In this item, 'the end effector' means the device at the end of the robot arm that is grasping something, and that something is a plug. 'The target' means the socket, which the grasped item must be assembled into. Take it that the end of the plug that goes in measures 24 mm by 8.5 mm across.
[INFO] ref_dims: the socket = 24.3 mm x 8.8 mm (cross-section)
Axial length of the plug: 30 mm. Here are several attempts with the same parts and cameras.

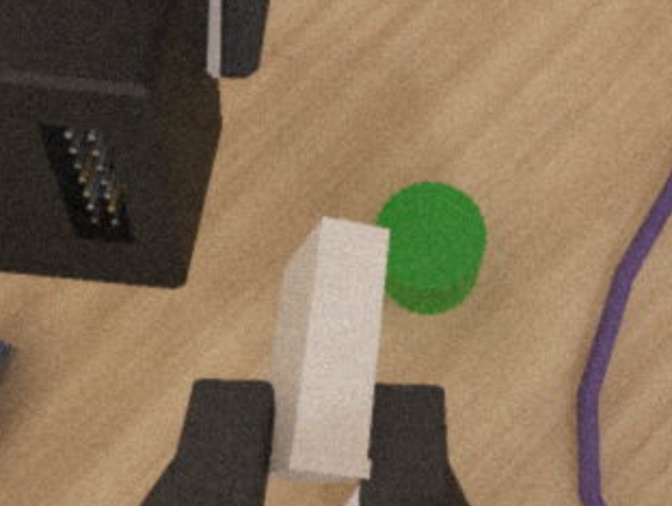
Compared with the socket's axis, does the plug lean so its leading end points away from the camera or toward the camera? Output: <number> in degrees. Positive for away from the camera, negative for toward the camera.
-17
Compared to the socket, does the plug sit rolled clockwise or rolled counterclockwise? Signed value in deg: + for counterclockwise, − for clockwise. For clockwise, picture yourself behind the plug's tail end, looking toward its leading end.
-14
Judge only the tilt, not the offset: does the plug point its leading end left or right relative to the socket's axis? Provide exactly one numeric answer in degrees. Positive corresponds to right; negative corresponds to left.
-2
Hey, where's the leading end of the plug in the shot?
(332, 249)

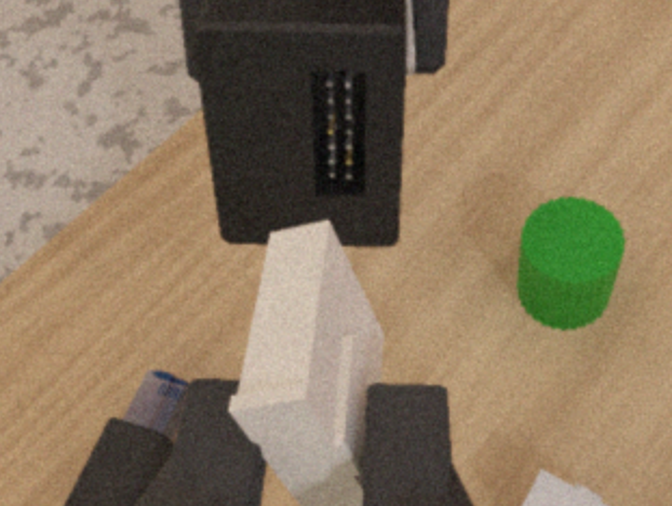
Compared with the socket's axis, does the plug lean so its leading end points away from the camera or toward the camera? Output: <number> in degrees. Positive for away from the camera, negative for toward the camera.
-4
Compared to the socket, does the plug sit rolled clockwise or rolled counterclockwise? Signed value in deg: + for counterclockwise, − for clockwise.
19
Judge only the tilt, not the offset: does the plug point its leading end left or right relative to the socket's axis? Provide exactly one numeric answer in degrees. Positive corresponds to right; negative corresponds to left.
1
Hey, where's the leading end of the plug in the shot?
(330, 284)

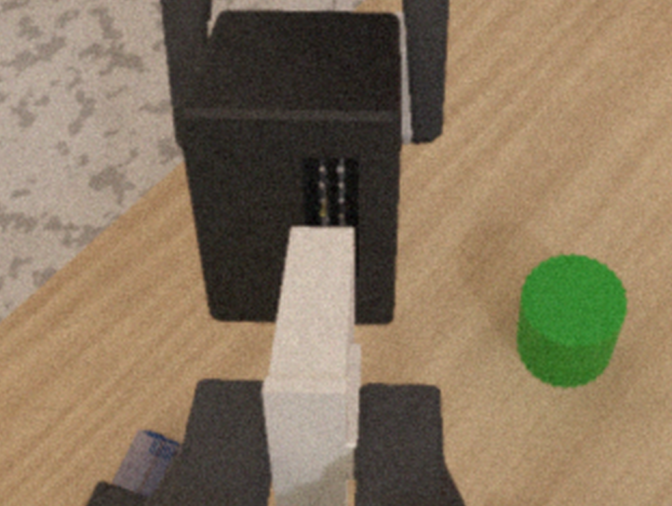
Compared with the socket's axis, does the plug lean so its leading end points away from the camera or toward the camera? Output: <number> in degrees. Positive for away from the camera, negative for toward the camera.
0
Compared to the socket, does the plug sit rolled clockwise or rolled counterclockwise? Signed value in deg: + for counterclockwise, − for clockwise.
0
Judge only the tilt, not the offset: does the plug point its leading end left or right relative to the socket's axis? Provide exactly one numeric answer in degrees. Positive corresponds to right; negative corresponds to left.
0
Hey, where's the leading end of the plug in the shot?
(325, 290)

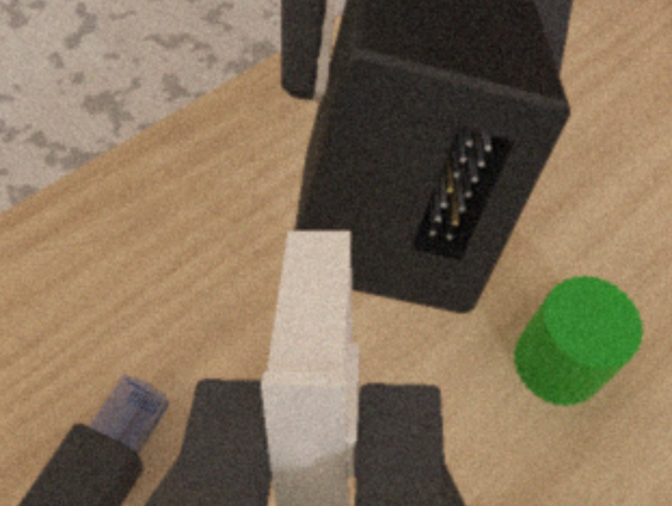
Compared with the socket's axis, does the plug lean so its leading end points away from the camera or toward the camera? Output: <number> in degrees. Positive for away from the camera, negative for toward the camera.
3
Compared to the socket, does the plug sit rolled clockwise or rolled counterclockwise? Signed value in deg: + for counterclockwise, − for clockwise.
15
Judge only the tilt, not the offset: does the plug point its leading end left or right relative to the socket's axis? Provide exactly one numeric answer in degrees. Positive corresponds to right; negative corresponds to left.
-1
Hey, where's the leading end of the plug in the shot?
(322, 295)
